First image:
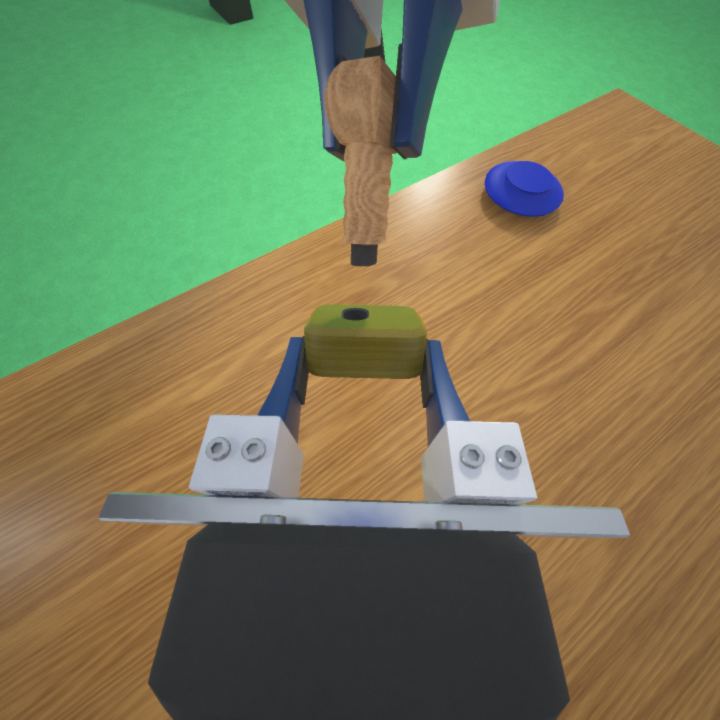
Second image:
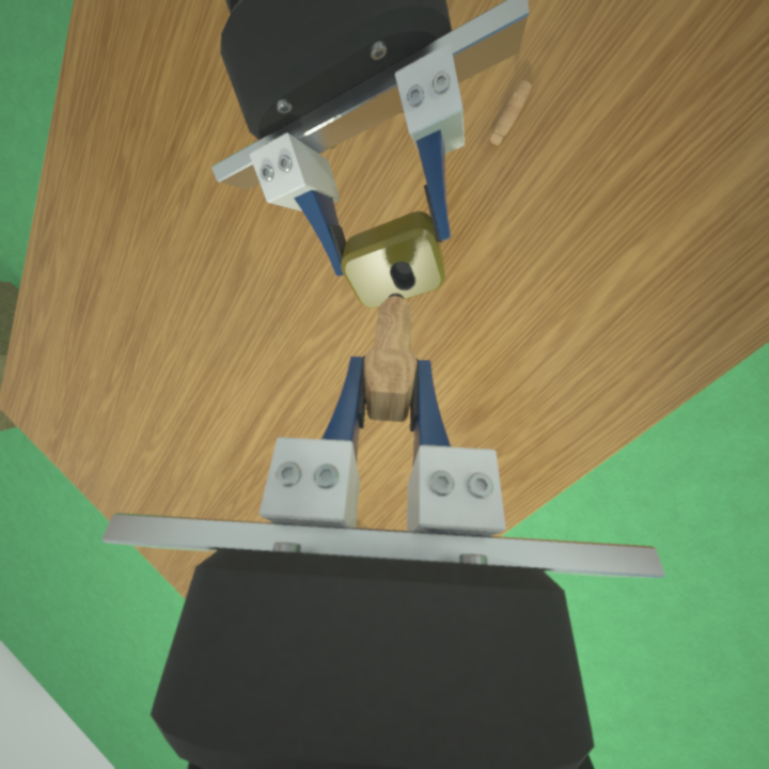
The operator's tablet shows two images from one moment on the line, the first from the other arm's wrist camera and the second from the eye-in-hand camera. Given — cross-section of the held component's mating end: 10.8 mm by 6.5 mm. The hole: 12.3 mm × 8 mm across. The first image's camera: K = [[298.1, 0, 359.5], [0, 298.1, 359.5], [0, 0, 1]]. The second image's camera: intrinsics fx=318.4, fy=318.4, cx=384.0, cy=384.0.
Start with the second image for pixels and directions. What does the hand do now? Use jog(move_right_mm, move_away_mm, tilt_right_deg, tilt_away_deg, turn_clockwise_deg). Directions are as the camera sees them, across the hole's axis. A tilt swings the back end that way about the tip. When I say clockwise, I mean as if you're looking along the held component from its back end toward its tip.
jog(2.3, -1.0, 1, -2, -24)

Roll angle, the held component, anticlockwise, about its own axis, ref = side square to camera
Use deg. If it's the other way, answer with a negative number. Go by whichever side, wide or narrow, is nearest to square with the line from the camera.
1
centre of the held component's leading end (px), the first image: [363, 264]
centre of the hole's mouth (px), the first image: [355, 313]
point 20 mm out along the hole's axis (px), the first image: [355, 251]
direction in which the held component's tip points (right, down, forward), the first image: [-0.05, 0.90, 0.44]
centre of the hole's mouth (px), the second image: [402, 276]
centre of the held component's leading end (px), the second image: [395, 304]
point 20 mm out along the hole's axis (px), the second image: [401, 308]
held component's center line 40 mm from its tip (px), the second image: [388, 391]
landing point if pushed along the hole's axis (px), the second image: [397, 278]
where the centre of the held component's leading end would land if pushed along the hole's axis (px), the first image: [362, 313]
